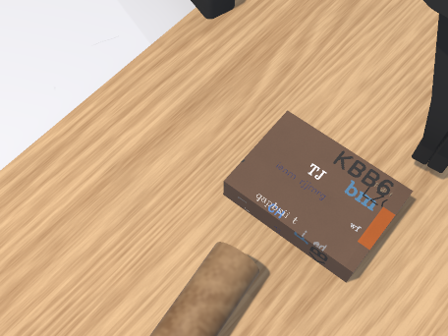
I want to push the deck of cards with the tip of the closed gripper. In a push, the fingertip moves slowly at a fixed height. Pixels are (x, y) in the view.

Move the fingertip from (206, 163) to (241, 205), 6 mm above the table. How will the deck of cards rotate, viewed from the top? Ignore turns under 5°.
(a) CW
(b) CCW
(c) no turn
b
